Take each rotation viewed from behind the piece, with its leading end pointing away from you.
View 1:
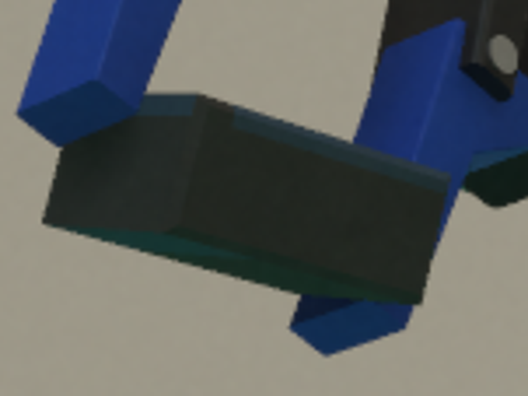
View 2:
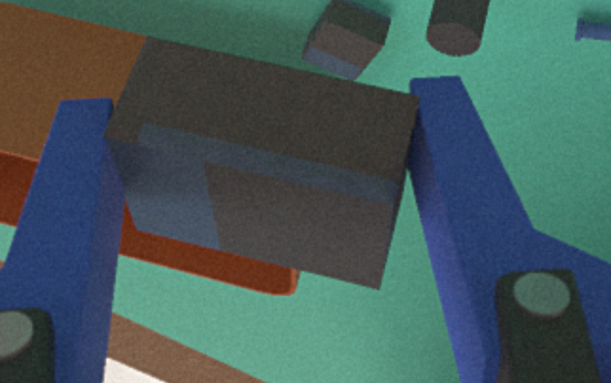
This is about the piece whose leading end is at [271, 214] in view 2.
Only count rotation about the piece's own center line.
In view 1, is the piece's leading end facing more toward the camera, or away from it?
toward
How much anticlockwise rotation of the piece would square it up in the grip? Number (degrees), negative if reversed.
19.8
